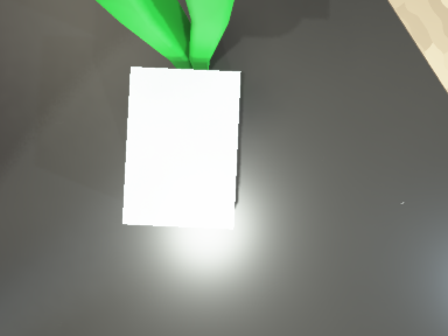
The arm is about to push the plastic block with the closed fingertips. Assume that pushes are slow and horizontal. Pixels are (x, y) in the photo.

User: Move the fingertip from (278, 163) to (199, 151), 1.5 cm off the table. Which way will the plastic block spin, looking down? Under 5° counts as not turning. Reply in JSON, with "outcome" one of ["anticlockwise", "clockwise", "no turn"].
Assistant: {"outcome": "no turn"}
